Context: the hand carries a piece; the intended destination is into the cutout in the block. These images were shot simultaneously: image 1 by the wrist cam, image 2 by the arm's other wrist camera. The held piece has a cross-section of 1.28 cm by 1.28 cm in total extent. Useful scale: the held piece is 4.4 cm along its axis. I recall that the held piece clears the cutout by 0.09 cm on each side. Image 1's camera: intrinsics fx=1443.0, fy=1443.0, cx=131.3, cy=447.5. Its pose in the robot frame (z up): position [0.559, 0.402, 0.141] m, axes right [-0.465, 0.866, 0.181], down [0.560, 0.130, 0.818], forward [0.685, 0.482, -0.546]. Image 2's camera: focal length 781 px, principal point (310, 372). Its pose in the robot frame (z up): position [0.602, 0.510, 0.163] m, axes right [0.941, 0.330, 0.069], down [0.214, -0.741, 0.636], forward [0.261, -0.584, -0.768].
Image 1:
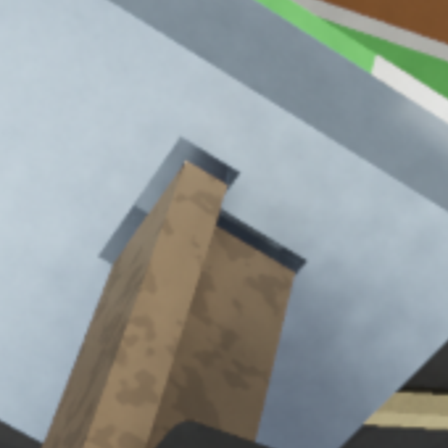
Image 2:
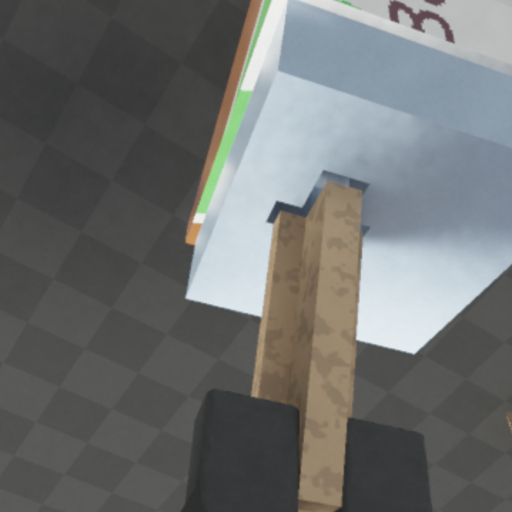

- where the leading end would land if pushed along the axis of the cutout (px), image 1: (216, 246)
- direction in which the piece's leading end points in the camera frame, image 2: [0.08, -0.90, 0.43]
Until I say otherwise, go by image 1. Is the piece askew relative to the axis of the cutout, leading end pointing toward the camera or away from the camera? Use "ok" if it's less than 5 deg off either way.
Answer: ok
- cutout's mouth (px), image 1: (212, 243)
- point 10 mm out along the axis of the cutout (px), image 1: (189, 317)
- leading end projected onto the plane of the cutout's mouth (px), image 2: (329, 205)
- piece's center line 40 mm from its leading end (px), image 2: (304, 482)
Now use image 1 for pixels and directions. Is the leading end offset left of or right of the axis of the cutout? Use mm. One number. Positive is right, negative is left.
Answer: 0.4
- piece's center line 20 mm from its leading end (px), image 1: (164, 414)
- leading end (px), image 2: (328, 212)
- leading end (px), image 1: (213, 254)
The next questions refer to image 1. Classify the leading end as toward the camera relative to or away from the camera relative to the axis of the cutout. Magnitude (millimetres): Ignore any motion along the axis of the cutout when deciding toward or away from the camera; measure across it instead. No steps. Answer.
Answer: away, 0.1 mm
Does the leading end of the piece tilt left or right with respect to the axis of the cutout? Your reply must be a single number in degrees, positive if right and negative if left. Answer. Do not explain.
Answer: 0
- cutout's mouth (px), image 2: (328, 207)
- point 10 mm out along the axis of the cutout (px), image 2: (322, 266)
